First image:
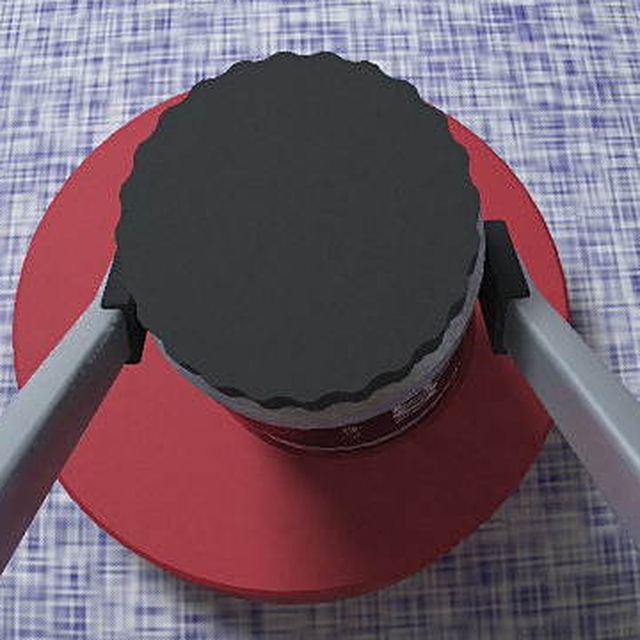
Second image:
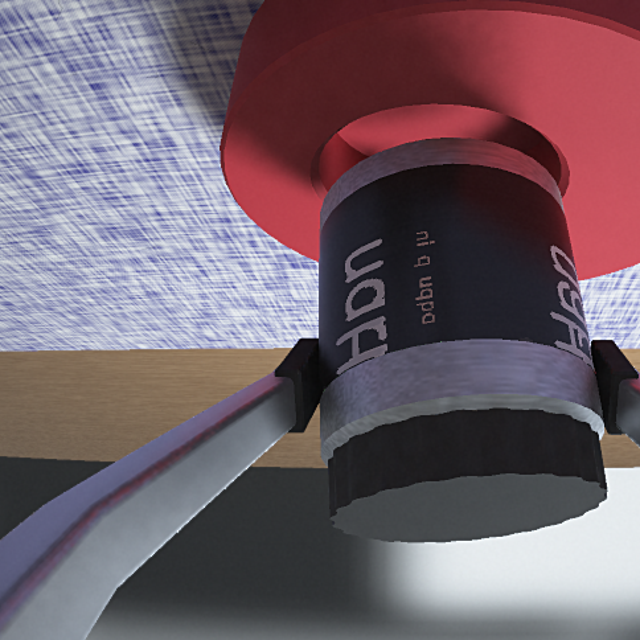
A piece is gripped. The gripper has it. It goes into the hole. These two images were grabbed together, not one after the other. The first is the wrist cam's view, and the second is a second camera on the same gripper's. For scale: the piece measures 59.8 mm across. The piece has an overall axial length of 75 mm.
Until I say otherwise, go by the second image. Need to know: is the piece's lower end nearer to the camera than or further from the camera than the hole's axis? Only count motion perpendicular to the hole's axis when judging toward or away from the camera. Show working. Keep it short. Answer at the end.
The second image: leading end at (440, 213), hole at (439, 182)
The first image: leading end at (334, 319), hole at (335, 321)
Let g be the gap along the axis, d the offset away from the second image's camera, and s the offset to the right in the second image
s ≈ 0.5 mm
In the second image it looks 7.7 mm out along the axis: 0.85 g + 0.52 d = 7.7
In the first image it looks 0.6 mm out along the axis: 0.34 g + 0.94 d - 0.03 s = 0.6
Solving: g = 11.1 mm, d = -3.4 mm
Answer: Nearer
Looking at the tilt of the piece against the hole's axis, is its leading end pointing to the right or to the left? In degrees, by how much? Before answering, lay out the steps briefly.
Leading end at (440, 213)
50 mm back along its center line: (458, 400)
If it were straight, that would be at (437, 410)
The difference has a component of 20.4 px to the right
At about 4.54 px/mm, that's 20.4 / 4.54 = 4.5 mm
Its back end leans asin(4.5 / 50) = 5° that way, so its leading end points to the left
Answer: 5° left
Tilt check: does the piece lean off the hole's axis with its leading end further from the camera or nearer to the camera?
Further
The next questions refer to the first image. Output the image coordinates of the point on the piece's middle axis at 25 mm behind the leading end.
(324, 293)
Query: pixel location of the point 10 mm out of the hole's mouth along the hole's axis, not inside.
(336, 306)
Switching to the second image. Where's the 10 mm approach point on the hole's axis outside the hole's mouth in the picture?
(438, 216)
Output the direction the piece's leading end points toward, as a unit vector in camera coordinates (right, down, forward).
[-0.10, -0.91, 0.40]
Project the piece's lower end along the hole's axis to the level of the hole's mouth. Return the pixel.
(441, 176)
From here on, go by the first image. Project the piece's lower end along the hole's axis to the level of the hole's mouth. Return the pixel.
(333, 335)
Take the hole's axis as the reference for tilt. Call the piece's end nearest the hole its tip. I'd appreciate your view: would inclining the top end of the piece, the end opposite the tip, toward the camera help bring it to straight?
No
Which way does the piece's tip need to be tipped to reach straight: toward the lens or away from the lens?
Toward the lens, by 8°.
